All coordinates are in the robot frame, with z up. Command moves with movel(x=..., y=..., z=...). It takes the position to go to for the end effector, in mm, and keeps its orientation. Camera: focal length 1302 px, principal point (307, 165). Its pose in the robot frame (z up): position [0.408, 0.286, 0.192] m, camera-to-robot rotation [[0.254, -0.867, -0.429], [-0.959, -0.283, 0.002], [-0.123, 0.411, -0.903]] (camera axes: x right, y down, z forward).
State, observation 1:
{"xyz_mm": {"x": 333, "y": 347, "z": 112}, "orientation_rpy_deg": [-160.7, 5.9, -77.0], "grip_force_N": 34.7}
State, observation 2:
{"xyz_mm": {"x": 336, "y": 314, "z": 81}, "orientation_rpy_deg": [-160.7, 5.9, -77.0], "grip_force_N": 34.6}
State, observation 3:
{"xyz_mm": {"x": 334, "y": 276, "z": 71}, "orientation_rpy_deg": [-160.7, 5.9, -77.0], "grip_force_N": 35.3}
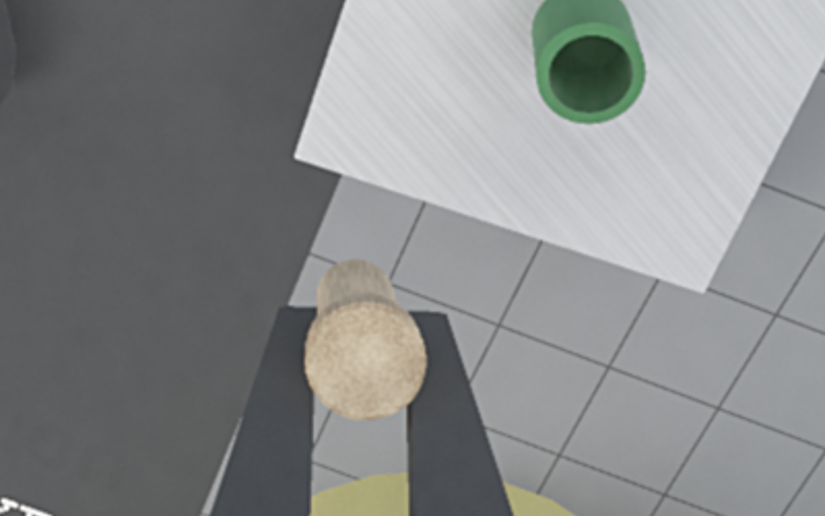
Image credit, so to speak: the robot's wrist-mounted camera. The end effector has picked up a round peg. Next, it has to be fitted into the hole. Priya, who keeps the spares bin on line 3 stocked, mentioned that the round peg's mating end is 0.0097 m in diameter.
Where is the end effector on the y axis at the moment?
276
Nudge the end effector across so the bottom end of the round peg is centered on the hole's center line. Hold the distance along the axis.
movel(x=368, y=257, z=71)
